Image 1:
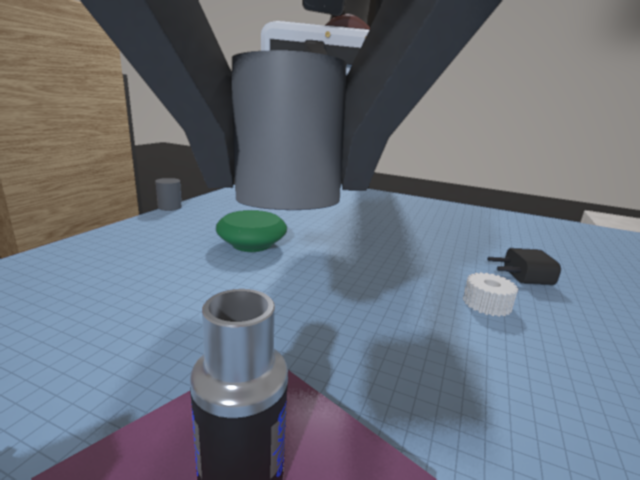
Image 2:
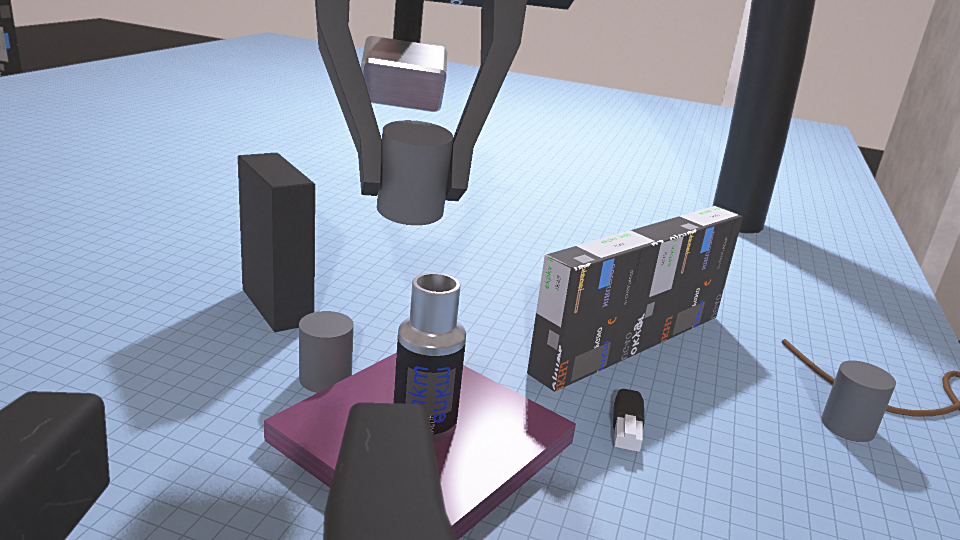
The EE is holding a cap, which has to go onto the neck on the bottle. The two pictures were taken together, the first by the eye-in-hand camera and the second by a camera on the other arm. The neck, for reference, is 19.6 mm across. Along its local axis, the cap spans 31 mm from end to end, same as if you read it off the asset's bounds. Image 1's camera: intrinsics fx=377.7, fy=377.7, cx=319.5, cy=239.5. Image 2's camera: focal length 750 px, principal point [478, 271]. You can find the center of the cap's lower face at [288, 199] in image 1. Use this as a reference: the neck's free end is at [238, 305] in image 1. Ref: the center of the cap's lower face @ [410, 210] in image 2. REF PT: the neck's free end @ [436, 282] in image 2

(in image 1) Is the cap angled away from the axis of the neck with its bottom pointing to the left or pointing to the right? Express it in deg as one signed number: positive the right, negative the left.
1
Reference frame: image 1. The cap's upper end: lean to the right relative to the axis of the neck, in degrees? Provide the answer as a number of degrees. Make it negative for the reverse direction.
-1
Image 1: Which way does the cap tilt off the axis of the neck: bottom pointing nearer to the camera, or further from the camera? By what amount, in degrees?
Nearer, 5°
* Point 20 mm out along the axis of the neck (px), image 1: [237, 237]
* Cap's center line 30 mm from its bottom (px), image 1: [289, 68]
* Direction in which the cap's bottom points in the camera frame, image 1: [-0.03, 0.96, 0.28]
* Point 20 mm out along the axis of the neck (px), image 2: [440, 237]
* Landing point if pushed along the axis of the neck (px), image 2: [405, 281]
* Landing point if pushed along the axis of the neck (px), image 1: [284, 306]
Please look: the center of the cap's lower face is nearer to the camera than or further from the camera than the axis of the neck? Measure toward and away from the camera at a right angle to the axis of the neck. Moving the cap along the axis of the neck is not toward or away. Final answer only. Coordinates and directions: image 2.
Nearer
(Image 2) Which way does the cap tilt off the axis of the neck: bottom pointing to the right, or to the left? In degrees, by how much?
Left, 2°
